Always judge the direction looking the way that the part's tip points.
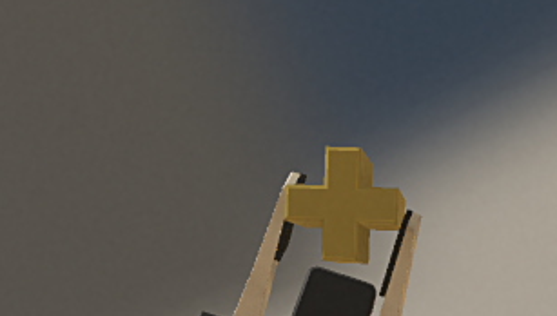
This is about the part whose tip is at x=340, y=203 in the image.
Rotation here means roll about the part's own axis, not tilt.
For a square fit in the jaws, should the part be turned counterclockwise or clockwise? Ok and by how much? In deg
counterclockwise, 16.5°
